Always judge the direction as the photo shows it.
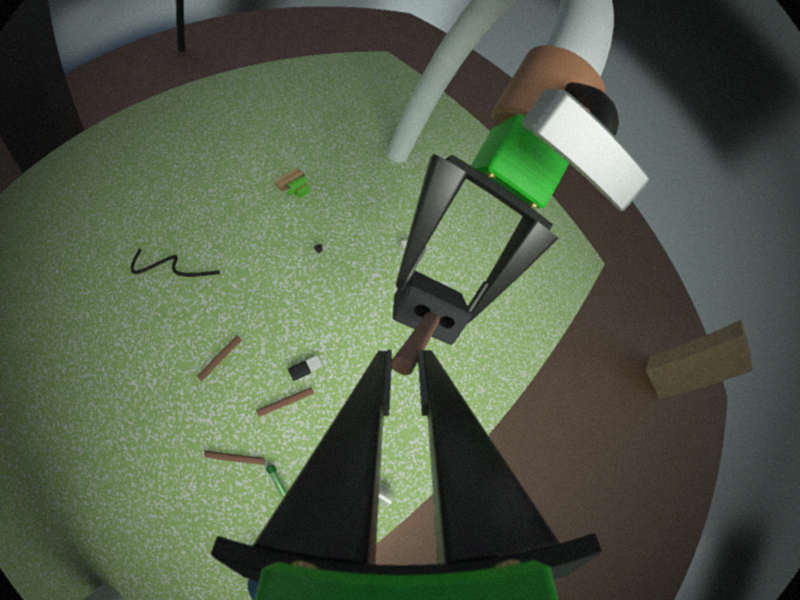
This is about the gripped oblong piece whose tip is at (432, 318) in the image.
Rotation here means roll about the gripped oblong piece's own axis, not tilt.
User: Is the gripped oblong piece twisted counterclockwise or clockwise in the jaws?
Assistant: Clockwise
